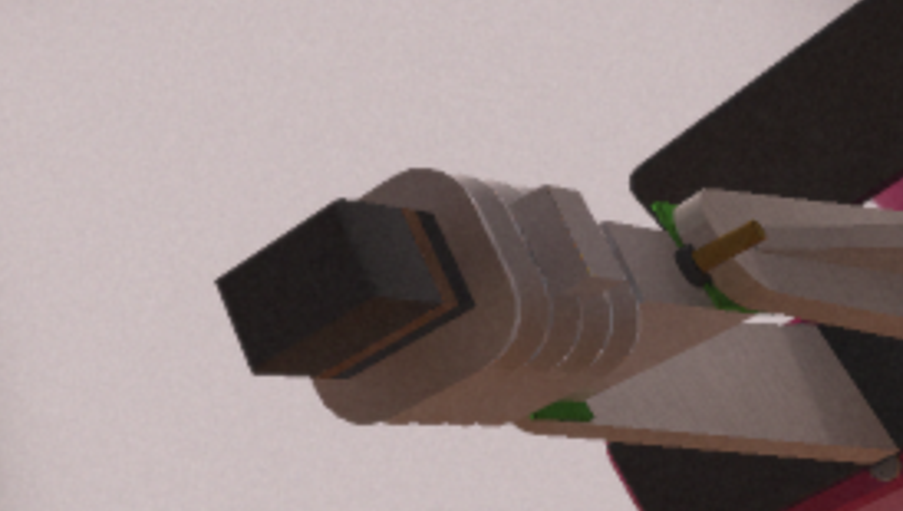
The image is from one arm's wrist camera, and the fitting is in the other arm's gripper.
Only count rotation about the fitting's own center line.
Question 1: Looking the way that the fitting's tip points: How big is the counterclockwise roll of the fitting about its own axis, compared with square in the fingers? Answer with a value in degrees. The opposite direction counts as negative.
4
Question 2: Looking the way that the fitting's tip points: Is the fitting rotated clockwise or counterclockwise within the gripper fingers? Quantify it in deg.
counterclockwise, 4°
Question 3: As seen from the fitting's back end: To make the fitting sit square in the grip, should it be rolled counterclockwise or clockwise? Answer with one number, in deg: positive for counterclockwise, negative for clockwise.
-4
